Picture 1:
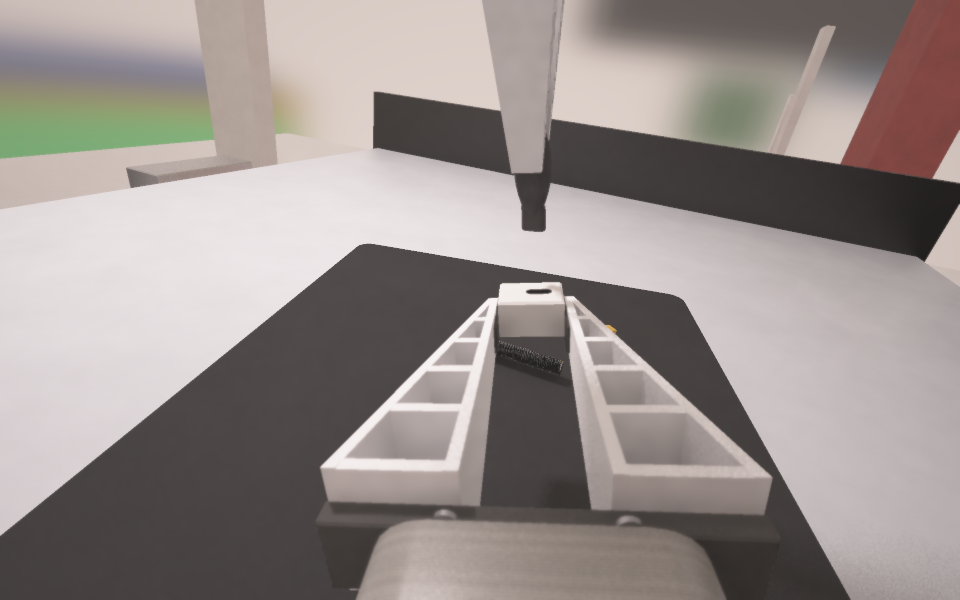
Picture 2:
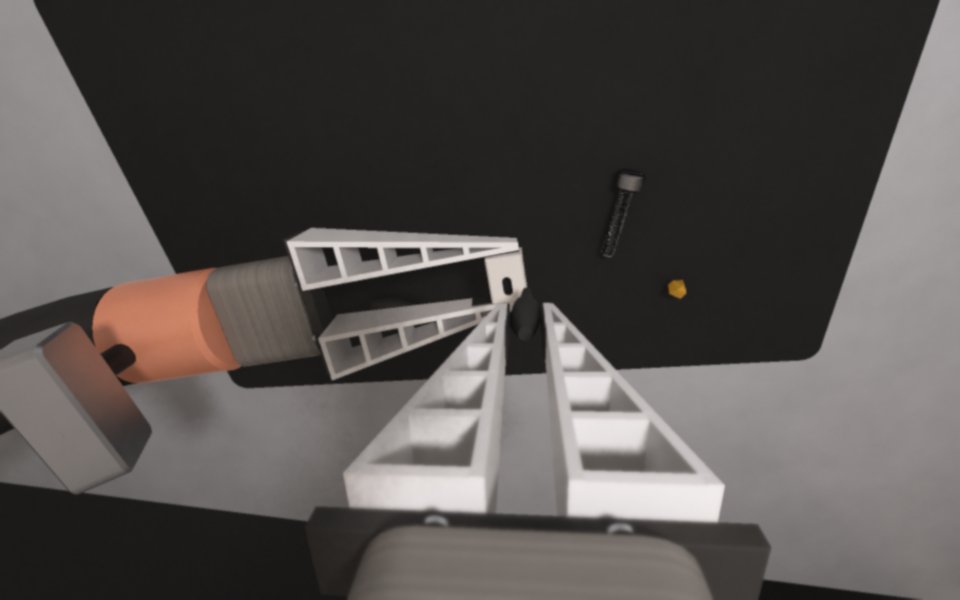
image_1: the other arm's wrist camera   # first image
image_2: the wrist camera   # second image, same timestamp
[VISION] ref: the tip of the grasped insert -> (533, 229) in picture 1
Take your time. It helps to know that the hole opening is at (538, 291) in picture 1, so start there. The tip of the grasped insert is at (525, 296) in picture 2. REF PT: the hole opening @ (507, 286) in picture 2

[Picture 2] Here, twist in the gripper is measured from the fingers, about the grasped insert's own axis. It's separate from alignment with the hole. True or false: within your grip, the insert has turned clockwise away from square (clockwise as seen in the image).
True
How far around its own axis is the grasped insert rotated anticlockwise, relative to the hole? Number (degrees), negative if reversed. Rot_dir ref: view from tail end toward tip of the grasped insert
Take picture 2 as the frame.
-24
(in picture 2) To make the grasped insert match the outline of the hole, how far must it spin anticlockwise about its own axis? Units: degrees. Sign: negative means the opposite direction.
+24
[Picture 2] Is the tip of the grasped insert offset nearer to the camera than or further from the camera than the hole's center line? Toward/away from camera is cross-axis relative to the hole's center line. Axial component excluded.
nearer
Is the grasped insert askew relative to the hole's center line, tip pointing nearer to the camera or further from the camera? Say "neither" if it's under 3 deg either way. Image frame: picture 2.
neither
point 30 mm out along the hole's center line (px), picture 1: (538, 222)
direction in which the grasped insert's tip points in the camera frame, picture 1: [0.07, 0.90, 0.44]
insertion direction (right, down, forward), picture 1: [0.07, 0.90, 0.44]
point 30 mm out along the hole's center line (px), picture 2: (505, 306)
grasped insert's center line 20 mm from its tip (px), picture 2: (525, 311)
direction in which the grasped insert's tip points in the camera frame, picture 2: [0.09, -0.36, 0.93]
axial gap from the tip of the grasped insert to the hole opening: 23.9 mm
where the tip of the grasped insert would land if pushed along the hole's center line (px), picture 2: (525, 281)
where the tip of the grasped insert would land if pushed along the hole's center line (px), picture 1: (534, 281)
